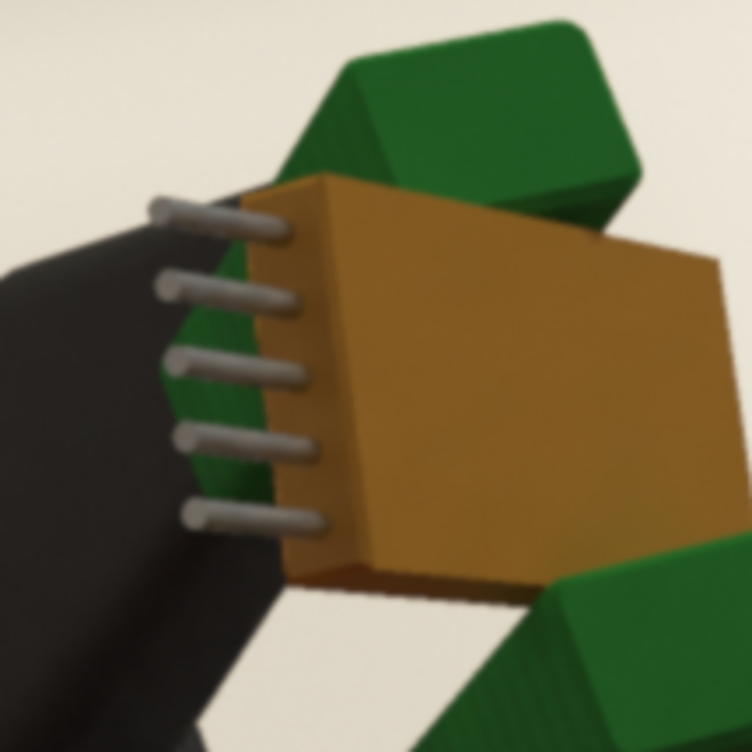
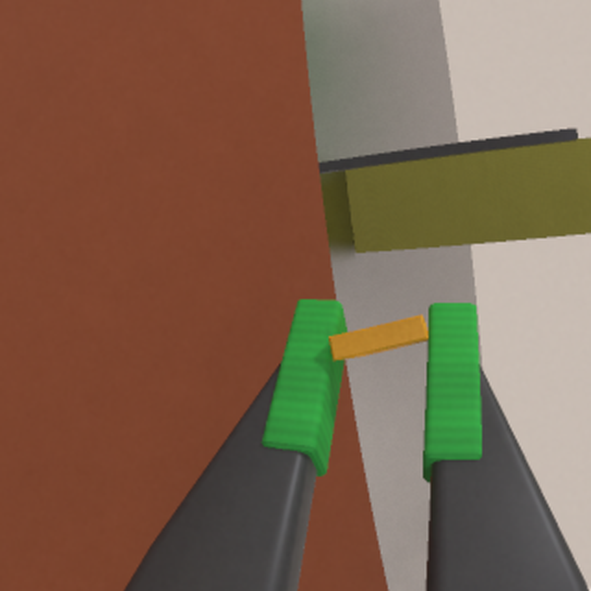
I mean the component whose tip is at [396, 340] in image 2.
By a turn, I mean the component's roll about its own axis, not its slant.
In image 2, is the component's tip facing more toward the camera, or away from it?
away
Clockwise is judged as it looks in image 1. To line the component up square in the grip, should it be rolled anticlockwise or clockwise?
anticlockwise
